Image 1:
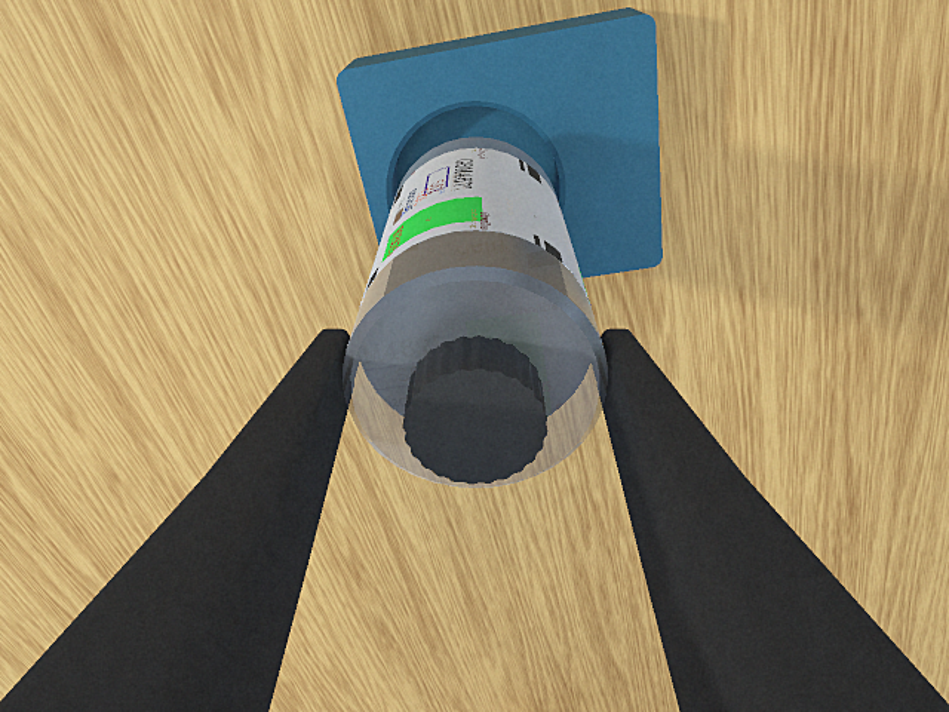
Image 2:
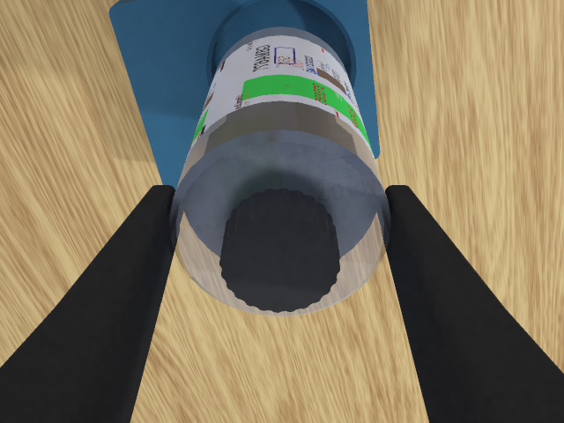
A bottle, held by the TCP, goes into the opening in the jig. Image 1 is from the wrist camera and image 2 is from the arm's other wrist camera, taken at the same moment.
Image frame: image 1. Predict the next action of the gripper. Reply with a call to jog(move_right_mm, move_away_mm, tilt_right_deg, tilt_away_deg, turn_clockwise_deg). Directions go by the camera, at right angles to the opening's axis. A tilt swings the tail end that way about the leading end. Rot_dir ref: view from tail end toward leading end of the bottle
jog(0.0, 0.7, 0, 0, 0)
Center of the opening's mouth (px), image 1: [475, 195]
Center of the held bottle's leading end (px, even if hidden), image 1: [475, 219]
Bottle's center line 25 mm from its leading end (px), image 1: [475, 248]
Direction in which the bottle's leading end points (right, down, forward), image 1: [0.00, -0.52, 0.85]
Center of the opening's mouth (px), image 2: [281, 72]
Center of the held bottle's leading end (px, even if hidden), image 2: [281, 95]
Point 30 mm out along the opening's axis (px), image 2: [281, 95]
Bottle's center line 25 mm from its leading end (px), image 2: [280, 119]
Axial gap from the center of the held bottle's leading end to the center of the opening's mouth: 28.0 mm
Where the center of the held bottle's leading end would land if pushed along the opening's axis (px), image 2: [281, 74]
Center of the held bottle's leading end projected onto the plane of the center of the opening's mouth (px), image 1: [476, 193]
